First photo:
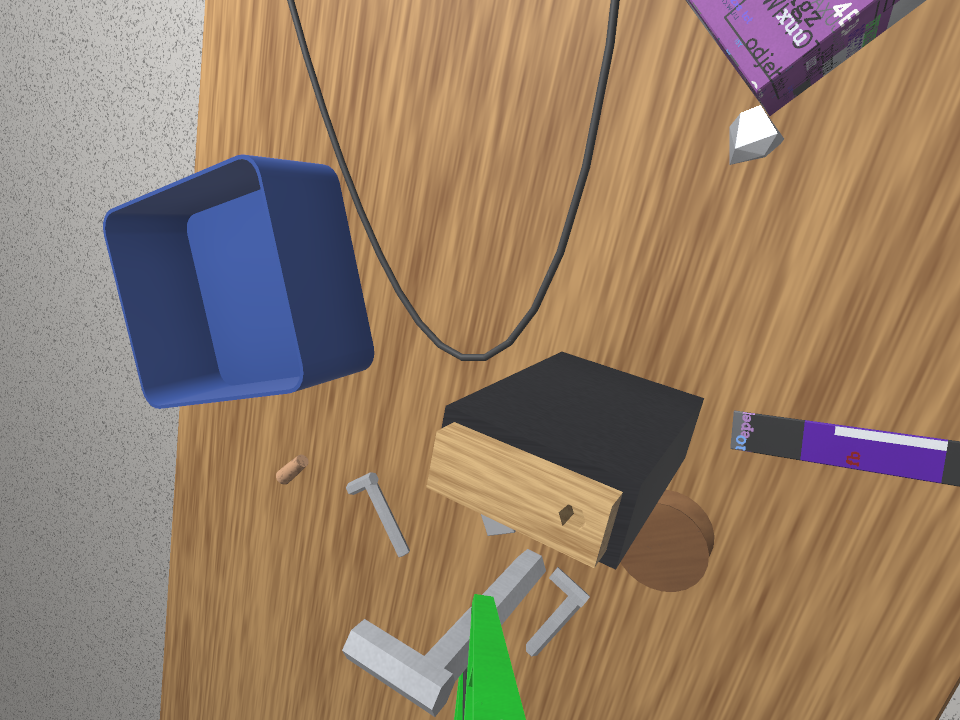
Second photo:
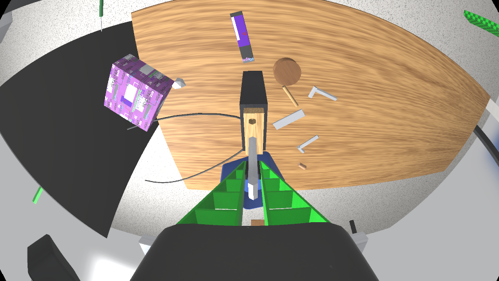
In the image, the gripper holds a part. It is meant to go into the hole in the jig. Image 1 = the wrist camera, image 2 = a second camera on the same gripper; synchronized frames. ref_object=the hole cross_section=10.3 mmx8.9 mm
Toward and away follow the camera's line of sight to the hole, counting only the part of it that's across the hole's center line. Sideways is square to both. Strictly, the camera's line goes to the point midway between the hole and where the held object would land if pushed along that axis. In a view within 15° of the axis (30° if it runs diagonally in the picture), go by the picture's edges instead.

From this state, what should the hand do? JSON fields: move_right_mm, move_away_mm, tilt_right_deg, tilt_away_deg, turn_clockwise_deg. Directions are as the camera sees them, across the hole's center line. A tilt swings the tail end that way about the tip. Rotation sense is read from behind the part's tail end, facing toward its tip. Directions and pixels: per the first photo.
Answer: {"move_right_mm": 0.1, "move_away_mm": -0.1, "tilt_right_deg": 0, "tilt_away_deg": 0, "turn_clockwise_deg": 0}

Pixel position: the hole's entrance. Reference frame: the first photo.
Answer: (572, 518)

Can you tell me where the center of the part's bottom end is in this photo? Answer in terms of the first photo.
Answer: (532, 563)

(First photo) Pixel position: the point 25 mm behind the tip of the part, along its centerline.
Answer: (493, 607)

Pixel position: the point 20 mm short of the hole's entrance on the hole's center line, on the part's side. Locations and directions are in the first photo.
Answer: (549, 543)

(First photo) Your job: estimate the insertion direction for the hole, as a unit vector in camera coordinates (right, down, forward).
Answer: [0.49, -0.18, 0.85]

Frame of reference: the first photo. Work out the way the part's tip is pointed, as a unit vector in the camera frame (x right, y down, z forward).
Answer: [0.49, -0.18, 0.85]

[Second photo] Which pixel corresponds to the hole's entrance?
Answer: (252, 121)

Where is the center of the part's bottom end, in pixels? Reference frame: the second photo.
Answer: (252, 139)

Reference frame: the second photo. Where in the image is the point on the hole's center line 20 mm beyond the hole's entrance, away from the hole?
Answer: (252, 131)

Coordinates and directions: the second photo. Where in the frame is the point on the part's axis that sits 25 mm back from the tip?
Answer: (252, 156)

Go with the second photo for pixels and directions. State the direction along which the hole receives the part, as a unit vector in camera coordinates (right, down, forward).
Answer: [0.00, -0.68, 0.73]

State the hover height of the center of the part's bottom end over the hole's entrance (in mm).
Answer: 33.1 mm

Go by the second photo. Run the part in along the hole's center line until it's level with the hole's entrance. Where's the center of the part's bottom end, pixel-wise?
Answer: (252, 121)

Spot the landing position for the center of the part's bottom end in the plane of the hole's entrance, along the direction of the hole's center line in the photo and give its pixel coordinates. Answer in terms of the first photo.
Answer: (571, 518)

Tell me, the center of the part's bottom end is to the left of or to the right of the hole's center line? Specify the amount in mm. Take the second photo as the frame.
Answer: 0.0 mm

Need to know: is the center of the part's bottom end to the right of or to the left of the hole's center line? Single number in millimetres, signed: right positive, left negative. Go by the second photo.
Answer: 0.0
